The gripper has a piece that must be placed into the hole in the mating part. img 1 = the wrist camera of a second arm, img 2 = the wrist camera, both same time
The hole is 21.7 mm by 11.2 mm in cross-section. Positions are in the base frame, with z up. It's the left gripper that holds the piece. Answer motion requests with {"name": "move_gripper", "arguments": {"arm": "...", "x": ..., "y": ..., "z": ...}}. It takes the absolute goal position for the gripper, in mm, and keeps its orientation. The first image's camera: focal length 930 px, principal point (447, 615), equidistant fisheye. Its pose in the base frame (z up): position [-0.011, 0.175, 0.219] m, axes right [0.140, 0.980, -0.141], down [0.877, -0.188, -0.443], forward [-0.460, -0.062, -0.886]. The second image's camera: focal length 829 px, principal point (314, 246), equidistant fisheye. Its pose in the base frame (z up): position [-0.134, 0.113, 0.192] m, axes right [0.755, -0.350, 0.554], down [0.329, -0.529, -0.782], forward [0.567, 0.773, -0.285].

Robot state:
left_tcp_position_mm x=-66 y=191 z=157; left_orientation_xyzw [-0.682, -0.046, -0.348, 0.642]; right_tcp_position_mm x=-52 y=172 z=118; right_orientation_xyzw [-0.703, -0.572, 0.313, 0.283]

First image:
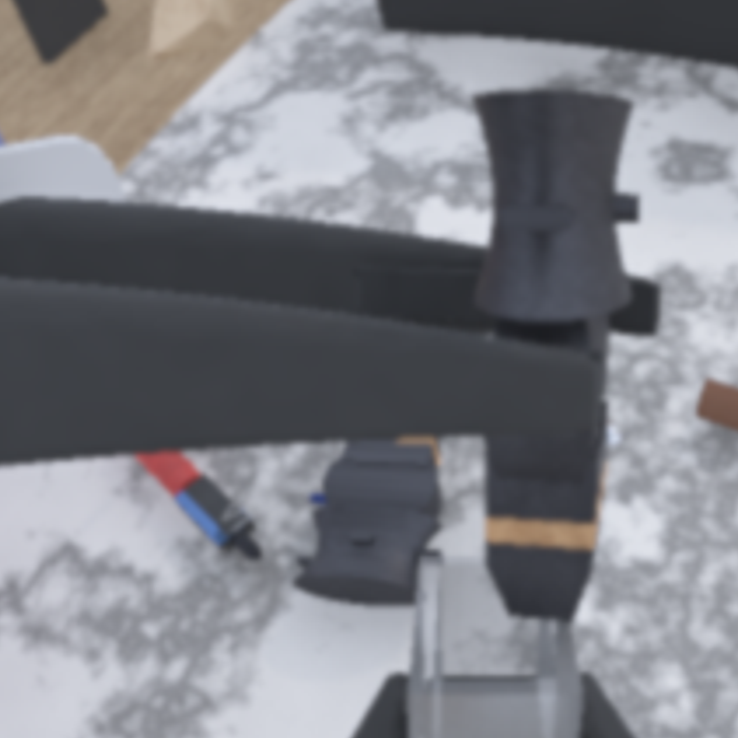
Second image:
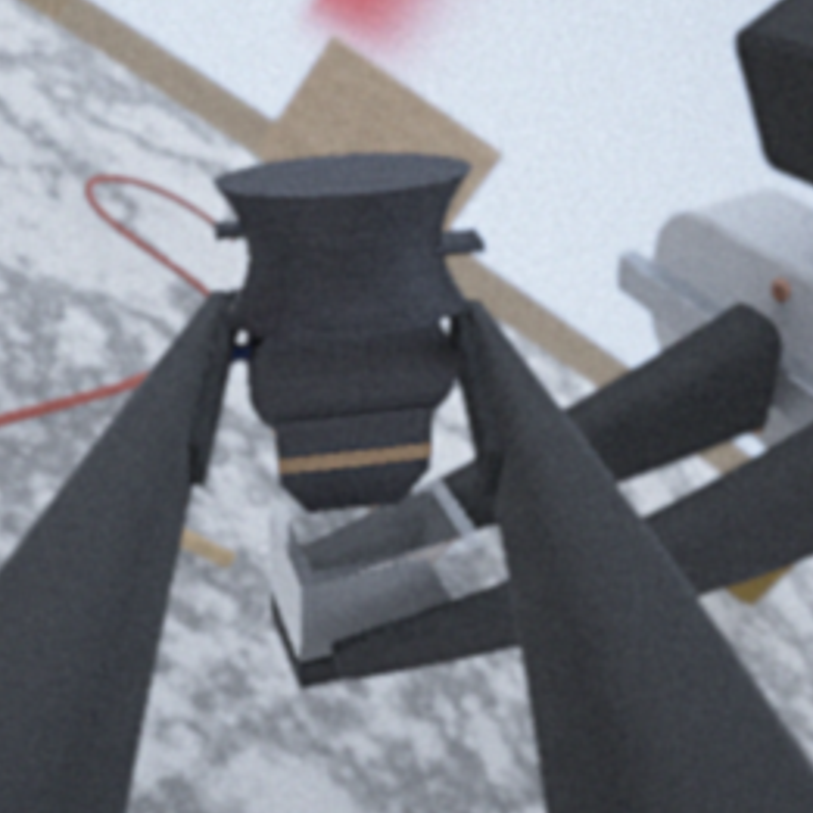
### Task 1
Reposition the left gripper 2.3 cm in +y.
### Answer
{"name": "move_gripper", "arguments": {"arm": "left", "x": -66, "y": 214, "z": 157}}
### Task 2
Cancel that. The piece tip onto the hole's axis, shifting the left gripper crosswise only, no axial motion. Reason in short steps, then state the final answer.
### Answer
Now at x=-66 y=191 z=157
Move by x=1 y=-6 z=2
x: -66 + 1 = -65
y: 191 - 6 = 185
z: 157 + 2 = 159
Answer: {"name": "move_gripper", "arguments": {"arm": "left", "x": -65, "y": 185, "z": 159}}
